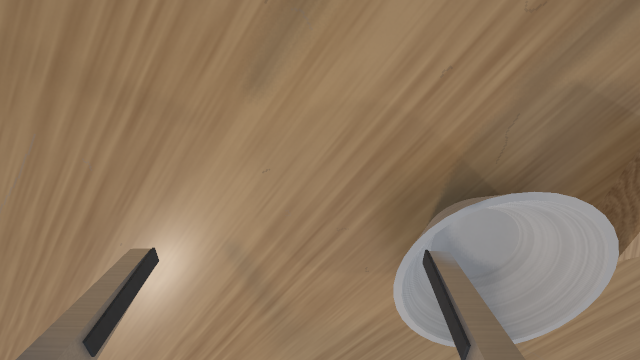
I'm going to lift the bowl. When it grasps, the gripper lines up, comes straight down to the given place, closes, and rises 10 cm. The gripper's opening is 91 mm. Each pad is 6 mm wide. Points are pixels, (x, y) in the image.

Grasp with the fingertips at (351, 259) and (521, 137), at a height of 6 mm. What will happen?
It slips out as the fingers close.
